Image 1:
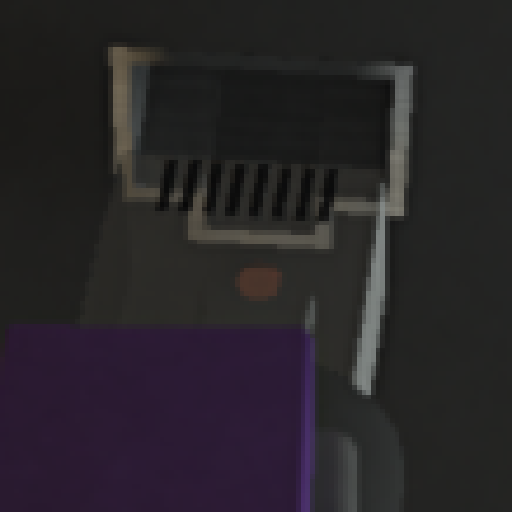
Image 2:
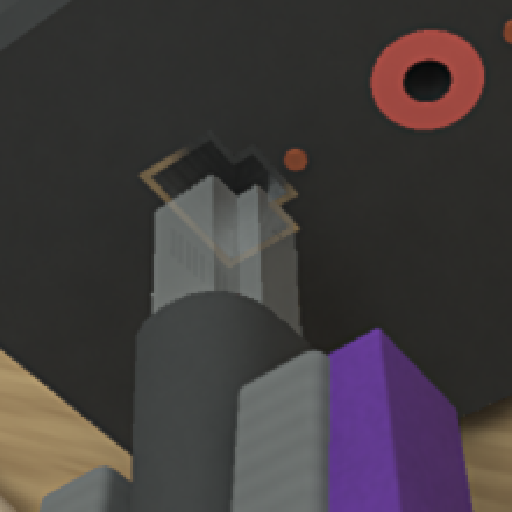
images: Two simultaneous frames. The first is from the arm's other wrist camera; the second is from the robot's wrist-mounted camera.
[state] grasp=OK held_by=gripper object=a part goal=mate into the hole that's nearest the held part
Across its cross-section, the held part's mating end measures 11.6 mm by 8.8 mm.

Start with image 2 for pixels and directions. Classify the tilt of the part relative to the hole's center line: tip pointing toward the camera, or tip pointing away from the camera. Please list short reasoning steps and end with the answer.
If it were straight, the part would be seen about 39° from end-on
It's seen about 42° from end-on
Its rear end leans 42 - 39 = 3° away from the camera, so its tip points toward the camera
Answer: Toward

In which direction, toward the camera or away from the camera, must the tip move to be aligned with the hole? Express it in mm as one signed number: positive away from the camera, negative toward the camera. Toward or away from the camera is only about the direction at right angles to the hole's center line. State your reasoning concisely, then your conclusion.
Image 2: tip at [227, 230], hole at [220, 202]
Image 1: tip at [256, 218], hole at [261, 133]
Let g be the gap along the axis, d the offset away from image 2's camera, and s the offset to the right in image 2
s ≈ 0.7 mm
In image 2 it looks 2.4 mm out along the axis: 0.62 g + 0.78 d = 2.4
In image 1 it looks 3.7 mm out along the axis: 0.6 g - 0.47 d + 0.64 s = 3.7
Solving: g = 4.8 mm, d = -0.8 mm
Answer: 0.8

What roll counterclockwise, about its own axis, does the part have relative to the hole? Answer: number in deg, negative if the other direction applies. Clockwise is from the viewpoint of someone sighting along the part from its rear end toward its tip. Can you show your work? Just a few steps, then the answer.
Across its tip, its midline runs from [190, 253] to [265, 205]
Matched to the hole, that would run from [188, 252] to [266, 207]
So it's rolled about 2° counterclockwise
Answer: 2

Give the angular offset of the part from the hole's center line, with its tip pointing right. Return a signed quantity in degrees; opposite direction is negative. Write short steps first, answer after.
Tip at [227, 230]
20 mm back along its center line: [230, 399]
If it were straight, that would be at [219, 392]
The difference has a component of 11.6 px right
At about 12.51 px/mm, that's 11.6 / 12.51 = 0.9 mm
Its rear end leans asin(0.9 / 20) = 3° that way, so its tip points left
Answer: -3
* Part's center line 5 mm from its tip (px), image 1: [242, 291]
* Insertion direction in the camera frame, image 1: [0.03, -0.77, 0.64]
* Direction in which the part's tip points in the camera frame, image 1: [0.09, -0.77, 0.63]
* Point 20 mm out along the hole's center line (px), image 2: [212, 356]
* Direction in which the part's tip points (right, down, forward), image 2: [-0.06, -0.81, 0.59]
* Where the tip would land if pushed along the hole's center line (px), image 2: [228, 196]
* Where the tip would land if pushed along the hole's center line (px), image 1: [263, 151]
